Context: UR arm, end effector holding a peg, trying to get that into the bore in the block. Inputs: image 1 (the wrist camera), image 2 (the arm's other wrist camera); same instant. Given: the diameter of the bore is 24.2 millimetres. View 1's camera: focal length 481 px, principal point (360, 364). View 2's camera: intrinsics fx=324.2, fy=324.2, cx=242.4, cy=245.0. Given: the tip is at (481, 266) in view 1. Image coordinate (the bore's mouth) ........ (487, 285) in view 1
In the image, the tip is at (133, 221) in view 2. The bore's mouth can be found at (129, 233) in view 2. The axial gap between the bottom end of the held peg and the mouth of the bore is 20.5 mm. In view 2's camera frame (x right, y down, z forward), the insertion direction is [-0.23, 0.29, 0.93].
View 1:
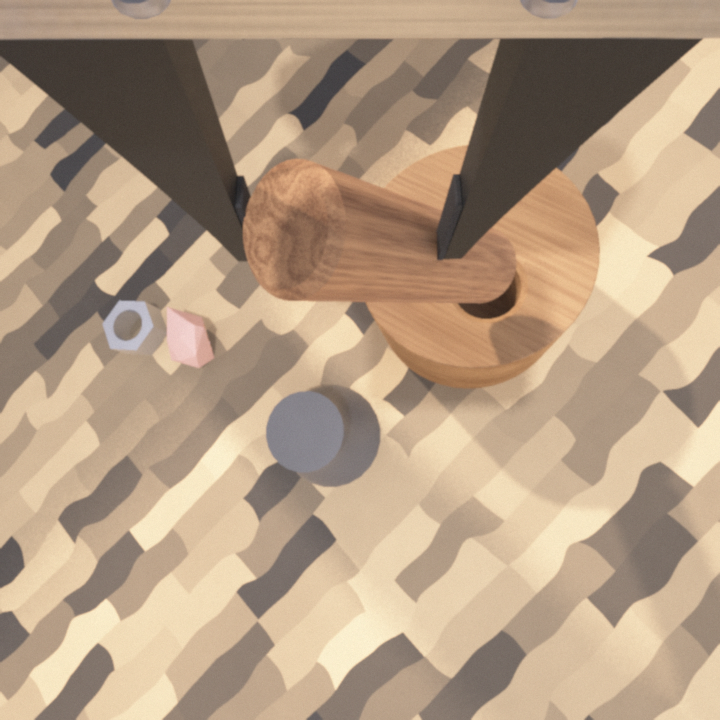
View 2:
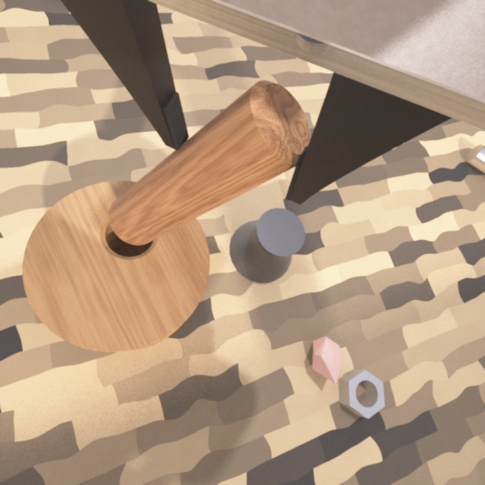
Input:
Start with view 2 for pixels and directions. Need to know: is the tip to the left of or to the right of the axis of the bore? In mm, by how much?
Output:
Right, 2.8 mm
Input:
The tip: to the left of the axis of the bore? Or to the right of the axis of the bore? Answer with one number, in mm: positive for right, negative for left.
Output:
+2.8
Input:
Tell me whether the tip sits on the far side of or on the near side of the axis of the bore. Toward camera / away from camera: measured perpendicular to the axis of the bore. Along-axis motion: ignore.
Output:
Near side
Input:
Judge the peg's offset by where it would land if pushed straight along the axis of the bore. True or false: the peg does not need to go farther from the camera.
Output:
False
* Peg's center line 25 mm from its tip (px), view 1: (448, 260)
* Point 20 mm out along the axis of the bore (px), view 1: (492, 264)
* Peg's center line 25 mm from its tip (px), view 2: (160, 202)
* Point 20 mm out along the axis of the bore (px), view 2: (125, 218)
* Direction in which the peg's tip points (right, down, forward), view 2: [-0.68, 0.24, 0.69]
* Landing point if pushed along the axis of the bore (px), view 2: (136, 235)
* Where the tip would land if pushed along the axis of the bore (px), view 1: (477, 287)
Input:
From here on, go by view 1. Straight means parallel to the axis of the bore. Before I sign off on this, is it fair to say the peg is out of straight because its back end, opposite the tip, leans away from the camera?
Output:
No
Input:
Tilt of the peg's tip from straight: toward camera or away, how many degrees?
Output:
Away, 21°
